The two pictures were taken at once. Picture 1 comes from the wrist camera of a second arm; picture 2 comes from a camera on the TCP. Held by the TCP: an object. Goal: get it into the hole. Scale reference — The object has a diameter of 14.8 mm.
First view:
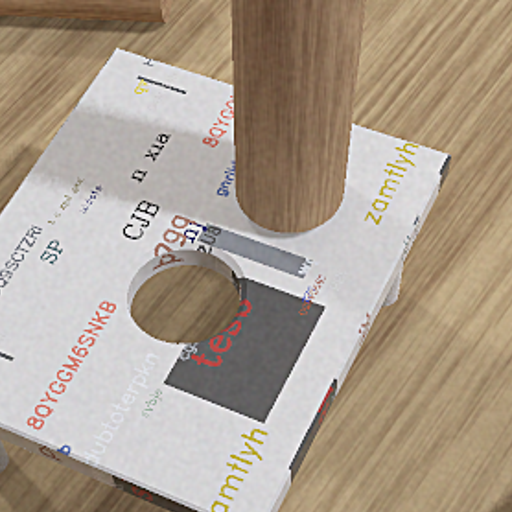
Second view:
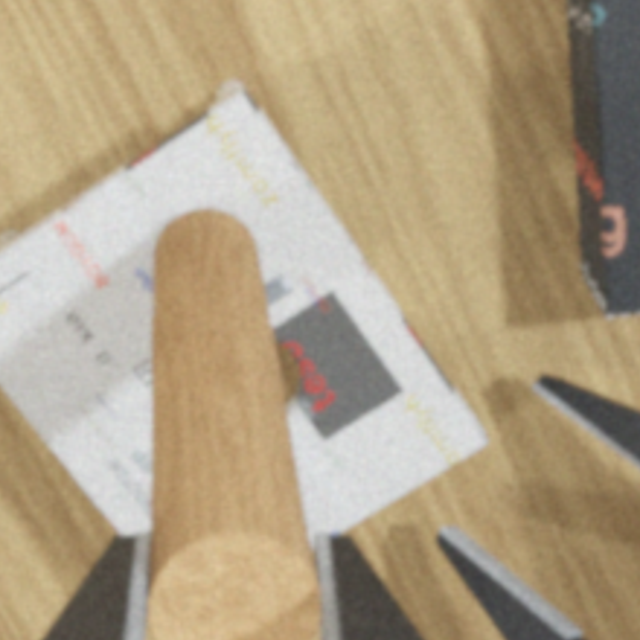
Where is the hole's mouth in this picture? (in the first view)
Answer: [183, 292]
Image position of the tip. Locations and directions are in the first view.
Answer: [289, 188]
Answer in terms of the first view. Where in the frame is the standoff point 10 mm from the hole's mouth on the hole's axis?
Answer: [177, 244]
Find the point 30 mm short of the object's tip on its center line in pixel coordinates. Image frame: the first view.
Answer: [297, 17]
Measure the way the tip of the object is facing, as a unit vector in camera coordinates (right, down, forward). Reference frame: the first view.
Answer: [0.04, 0.41, 0.91]
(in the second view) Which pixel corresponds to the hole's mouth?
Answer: [248, 385]
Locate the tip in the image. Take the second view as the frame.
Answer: [205, 258]
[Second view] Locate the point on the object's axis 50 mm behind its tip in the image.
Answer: [218, 408]
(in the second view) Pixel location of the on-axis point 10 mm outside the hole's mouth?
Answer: [249, 414]
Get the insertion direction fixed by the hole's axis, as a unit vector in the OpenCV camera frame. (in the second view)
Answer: [0.00, -0.34, 0.94]
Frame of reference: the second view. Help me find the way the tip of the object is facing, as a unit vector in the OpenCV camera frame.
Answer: [-0.04, -0.35, 0.94]
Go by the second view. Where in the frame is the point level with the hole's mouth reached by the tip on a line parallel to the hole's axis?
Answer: [206, 254]
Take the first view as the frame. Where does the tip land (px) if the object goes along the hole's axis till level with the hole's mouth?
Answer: [289, 198]
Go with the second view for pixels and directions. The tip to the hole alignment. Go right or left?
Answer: right
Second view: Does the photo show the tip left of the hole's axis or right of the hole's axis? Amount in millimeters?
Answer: left, 6.2 mm
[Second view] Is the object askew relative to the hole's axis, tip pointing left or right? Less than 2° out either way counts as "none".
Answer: left
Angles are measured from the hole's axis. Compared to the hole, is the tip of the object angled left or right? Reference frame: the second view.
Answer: Left.
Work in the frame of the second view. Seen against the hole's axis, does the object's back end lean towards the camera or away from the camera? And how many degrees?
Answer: 0°
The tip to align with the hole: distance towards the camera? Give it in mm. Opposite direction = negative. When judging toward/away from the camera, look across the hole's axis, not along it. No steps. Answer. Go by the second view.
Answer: -20.0
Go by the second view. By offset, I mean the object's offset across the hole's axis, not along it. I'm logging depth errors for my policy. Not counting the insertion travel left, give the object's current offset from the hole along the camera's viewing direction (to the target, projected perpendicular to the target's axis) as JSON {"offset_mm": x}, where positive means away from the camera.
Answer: {"offset_mm": -20.0}
